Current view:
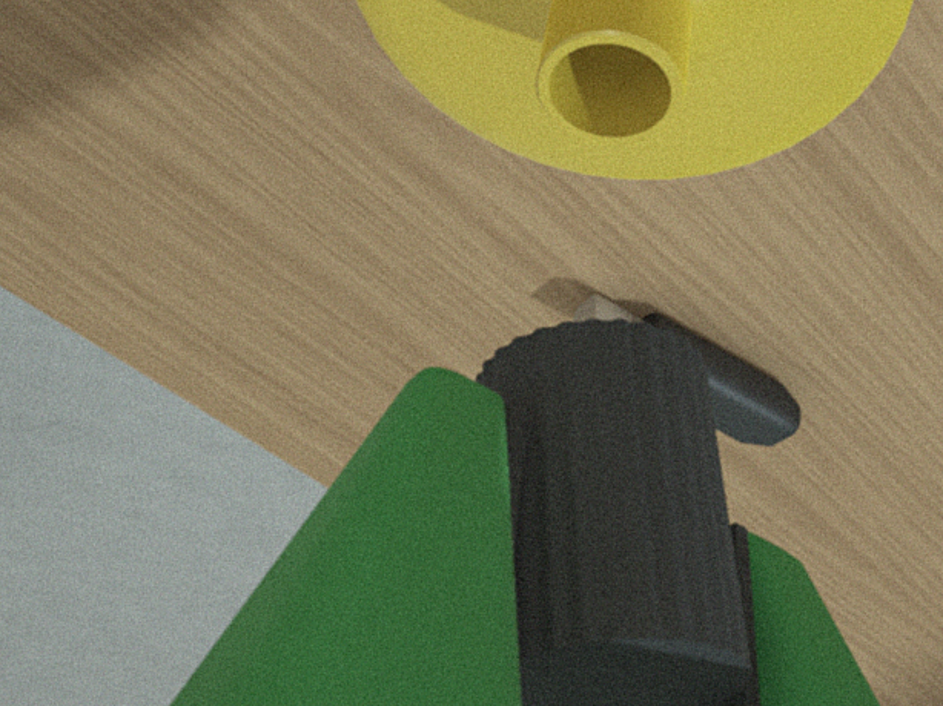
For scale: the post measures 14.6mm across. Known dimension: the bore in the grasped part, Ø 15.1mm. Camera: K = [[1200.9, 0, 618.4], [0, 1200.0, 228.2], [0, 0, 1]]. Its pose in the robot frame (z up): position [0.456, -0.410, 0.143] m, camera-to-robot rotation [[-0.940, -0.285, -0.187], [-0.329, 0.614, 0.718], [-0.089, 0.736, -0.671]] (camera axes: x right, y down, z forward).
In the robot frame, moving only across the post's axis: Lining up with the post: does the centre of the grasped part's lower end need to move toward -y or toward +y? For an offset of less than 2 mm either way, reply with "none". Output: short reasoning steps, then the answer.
Move to the right ≈ -1.8 mm, along [-0.97, -0.23, 0.00]
Move further from the camera ≈ -3.6 mm, along [-0.23, 0.97, 0.00]
y: -1.8 × -0.23 + -3.6 × 0.97 = -3.1 mm
So: -y
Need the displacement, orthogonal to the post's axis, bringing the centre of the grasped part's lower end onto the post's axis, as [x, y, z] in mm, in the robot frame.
[2.6, -3.1, 0.0]
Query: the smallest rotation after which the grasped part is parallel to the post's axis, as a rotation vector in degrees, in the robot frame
[0, 10, 0]
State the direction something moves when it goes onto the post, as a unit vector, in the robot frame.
[0.00, 0.00, -1.00]
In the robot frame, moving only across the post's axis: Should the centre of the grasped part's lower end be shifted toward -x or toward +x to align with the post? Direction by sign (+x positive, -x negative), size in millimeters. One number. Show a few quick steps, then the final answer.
Move to the right ≈ -1.8 mm, along [-0.97, -0.23, 0.00]
Move further from the camera ≈ -3.6 mm, along [-0.23, 0.97, 0.00]
x: -1.8 × -0.97 + -3.6 × -0.23 = 2.6 mm
So: 2.6
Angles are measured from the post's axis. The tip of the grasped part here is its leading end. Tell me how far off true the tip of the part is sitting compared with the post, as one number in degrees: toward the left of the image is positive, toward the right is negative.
10°
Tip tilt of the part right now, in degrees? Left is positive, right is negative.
+10°
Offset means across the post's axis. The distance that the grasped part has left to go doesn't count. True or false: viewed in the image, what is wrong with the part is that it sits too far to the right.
True
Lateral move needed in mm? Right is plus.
-1.8 mm
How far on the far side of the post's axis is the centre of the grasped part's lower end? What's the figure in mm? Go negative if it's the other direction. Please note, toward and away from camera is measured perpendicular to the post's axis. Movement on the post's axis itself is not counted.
3.6
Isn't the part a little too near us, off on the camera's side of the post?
No
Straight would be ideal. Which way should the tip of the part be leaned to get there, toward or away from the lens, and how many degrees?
Away from the lens, 3°
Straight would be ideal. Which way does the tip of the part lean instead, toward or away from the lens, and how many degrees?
Toward the lens, 3°
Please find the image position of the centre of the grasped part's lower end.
(591, 384)
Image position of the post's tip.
(609, 92)
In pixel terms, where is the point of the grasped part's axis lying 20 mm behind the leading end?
(610, 626)
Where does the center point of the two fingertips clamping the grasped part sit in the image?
(619, 477)
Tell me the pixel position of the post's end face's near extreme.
(617, 33)
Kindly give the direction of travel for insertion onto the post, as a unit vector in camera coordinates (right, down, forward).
[0.09, -0.74, 0.67]
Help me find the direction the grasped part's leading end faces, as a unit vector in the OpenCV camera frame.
[-0.08, -0.78, 0.62]
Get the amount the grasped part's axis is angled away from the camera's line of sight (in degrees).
59 degrees
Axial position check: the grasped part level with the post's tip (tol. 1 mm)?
no
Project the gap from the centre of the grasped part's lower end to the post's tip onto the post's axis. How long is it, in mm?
31.5 mm
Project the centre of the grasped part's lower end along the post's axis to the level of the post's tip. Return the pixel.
(624, 121)
